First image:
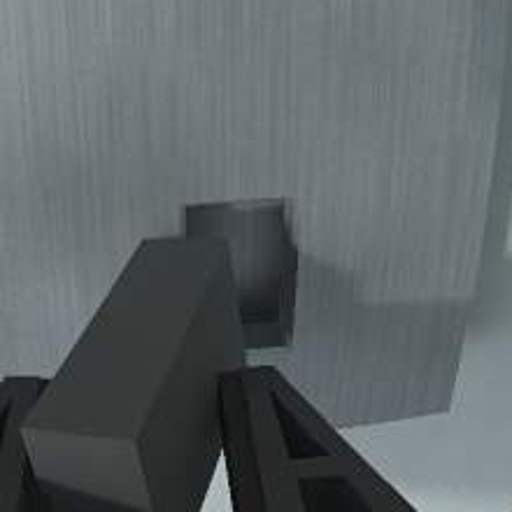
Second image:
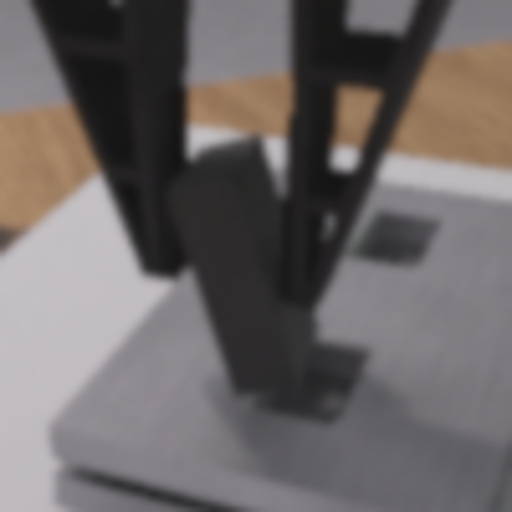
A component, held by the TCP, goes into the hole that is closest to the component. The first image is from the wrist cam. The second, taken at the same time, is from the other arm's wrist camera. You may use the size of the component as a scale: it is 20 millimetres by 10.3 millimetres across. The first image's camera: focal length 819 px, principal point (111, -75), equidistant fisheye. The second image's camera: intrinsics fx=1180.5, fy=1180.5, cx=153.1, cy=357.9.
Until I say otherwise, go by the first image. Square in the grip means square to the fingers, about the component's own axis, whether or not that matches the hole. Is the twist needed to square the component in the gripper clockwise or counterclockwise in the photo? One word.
clockwise
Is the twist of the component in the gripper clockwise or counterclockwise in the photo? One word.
counterclockwise
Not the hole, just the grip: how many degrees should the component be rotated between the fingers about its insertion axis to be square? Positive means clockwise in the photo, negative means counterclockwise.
9°
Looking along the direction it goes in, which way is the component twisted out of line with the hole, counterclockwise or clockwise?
It's twisted 9° counterclockwise out of line.
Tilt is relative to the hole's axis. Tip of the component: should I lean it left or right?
Left.
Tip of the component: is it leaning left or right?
Right.
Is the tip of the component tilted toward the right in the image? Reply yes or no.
yes
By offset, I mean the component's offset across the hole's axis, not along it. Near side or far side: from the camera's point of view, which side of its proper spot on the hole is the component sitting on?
Far side
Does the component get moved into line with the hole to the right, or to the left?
right
